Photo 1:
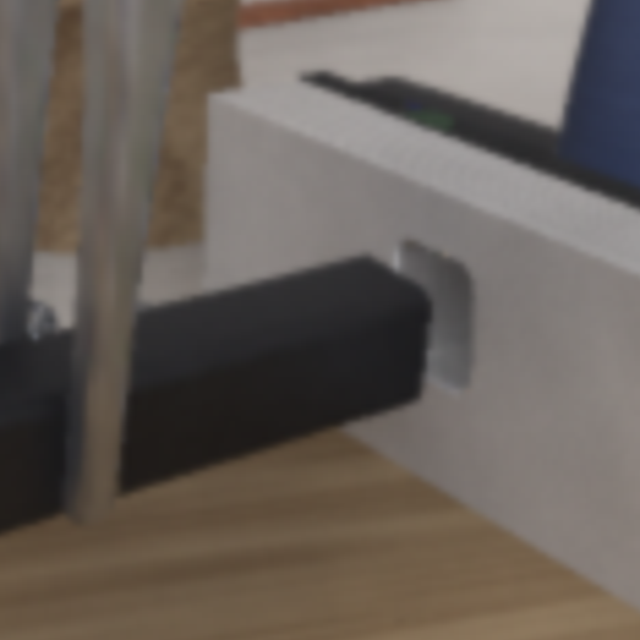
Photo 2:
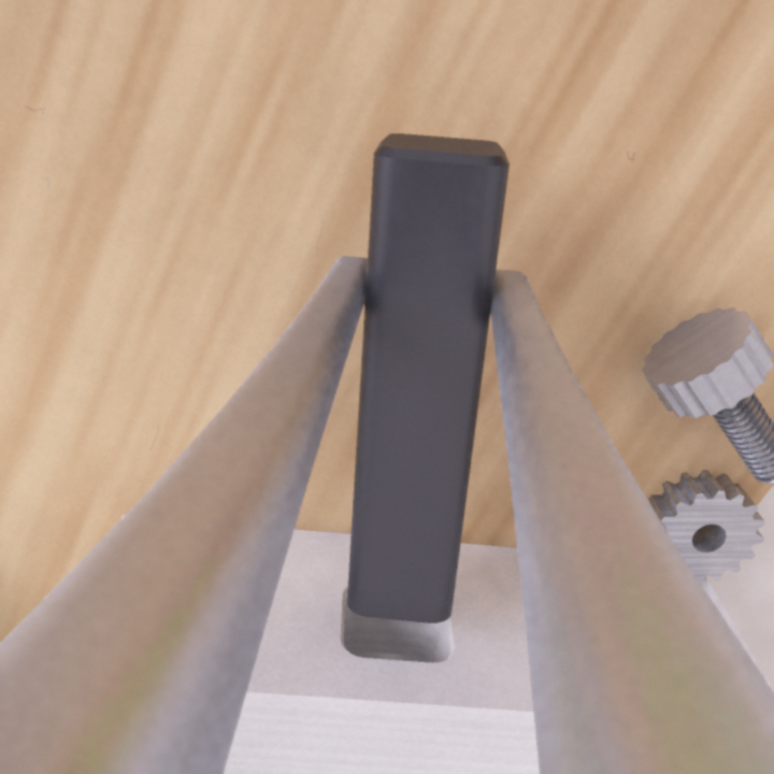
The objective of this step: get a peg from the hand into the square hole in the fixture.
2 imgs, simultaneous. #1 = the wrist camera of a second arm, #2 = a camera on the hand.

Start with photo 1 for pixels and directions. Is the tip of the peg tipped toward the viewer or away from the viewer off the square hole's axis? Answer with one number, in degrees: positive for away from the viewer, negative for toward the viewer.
2
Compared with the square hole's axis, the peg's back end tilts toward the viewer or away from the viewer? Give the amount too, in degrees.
toward, 2°
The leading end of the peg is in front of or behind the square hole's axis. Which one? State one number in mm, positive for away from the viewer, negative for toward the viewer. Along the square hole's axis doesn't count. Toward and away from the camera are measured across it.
0.0
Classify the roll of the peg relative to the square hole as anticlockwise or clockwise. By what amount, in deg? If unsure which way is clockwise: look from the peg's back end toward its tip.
clockwise, 5°
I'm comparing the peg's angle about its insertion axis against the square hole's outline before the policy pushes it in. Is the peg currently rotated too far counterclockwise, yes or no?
No.
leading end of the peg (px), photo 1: [394, 326]
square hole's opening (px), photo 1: [431, 316]
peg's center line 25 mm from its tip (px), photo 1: [241, 369]
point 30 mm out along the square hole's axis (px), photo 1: [245, 364]
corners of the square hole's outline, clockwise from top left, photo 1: [396, 237], [473, 272], [468, 398], [392, 357]
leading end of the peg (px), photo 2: [400, 590]
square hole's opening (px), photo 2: [396, 620]
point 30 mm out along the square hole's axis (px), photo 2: [419, 469]
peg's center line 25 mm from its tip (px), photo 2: [413, 460]
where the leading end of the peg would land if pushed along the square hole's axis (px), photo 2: [396, 620]
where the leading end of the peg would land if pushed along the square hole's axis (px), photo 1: [432, 316]
